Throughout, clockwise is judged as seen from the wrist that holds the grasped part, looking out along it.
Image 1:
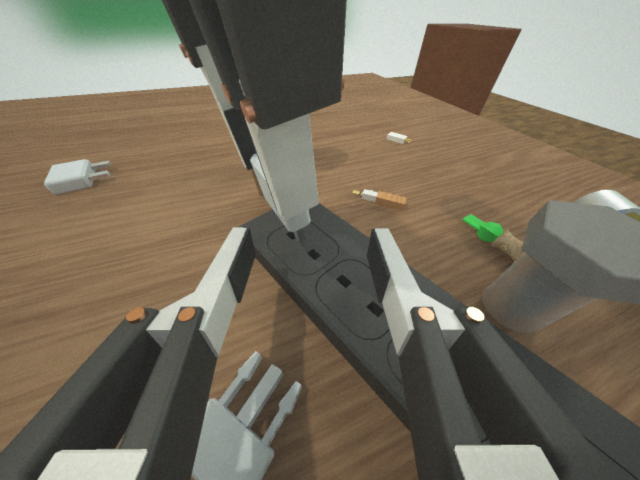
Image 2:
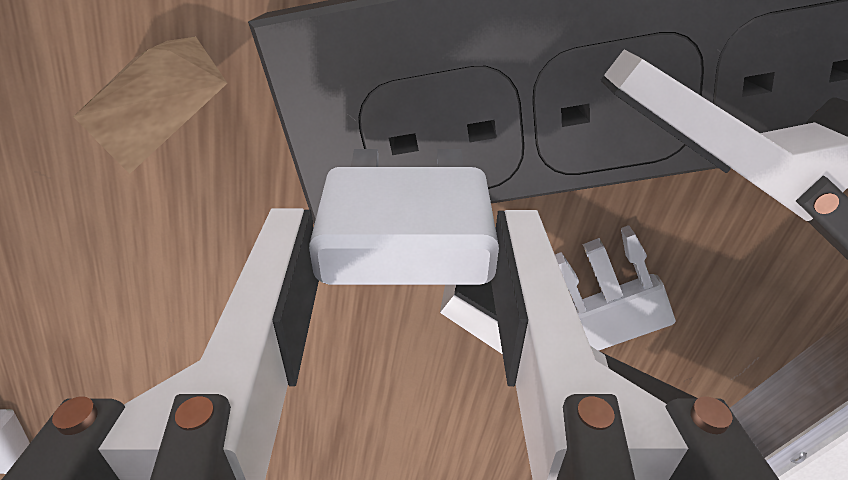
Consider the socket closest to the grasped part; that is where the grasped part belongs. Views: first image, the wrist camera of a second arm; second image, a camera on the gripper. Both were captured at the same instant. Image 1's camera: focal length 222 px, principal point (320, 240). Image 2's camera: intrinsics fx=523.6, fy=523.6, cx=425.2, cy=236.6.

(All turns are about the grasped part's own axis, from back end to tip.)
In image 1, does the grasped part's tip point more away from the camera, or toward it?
away
